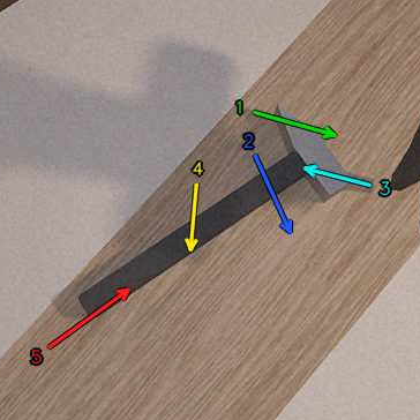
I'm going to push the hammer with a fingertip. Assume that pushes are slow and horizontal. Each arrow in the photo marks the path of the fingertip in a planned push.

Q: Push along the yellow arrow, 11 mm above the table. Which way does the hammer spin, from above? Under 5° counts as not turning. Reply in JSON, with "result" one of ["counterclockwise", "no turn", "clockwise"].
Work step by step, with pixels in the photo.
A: The push goes from (196, 184) to (190, 249).
In the photo, it goes mostly down.
The center of mass is at (296, 168).
The push's line passes left of the center of mass.
Pushing down, left of the center of mass, turns it counterclockwise.
Answer: {"result": "counterclockwise"}
